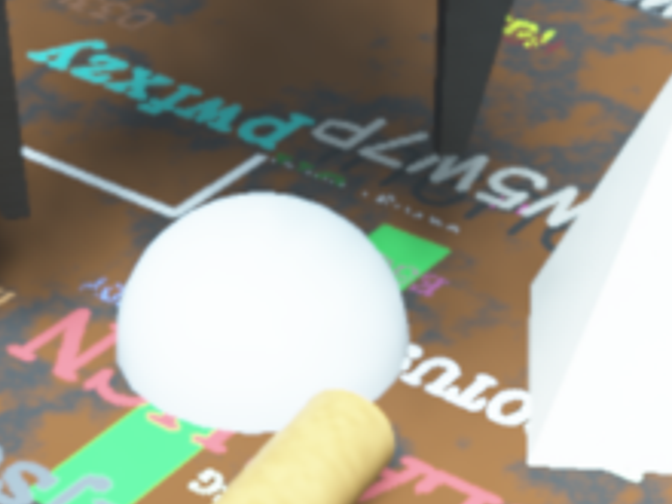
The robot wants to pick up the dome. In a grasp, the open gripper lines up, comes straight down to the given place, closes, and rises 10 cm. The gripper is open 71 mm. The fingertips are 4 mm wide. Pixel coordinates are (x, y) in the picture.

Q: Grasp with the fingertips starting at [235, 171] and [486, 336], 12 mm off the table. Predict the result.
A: A finger catches its edge, and pushes it aside.
